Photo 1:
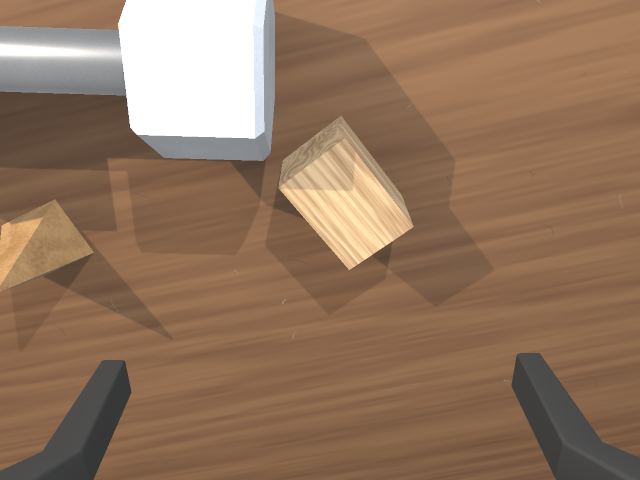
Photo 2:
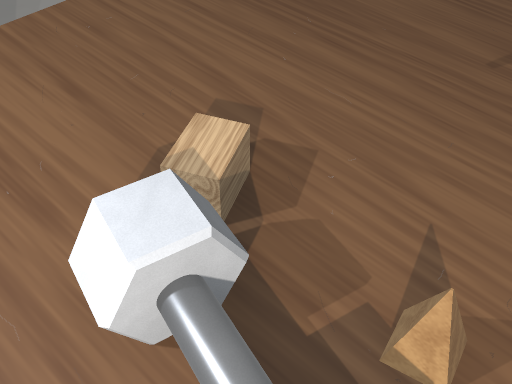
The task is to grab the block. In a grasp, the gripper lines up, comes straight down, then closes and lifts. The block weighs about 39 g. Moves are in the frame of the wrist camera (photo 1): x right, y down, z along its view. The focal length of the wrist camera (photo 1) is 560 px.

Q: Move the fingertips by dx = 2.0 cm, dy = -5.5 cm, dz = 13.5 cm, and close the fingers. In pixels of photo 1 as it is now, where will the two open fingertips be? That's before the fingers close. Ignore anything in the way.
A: [274, 185] and [455, 182]

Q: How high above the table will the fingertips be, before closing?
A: 1.5 cm

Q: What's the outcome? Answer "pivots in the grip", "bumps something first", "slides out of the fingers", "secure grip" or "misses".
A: secure grip

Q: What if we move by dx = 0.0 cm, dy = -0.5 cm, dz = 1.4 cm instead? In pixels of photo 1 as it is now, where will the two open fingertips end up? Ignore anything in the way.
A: [148, 340] and [494, 334]

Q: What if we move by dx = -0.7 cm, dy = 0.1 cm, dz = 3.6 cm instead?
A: [148, 347] and [445, 342]

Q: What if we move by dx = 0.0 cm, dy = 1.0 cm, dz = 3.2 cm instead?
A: [167, 386] and [471, 381]
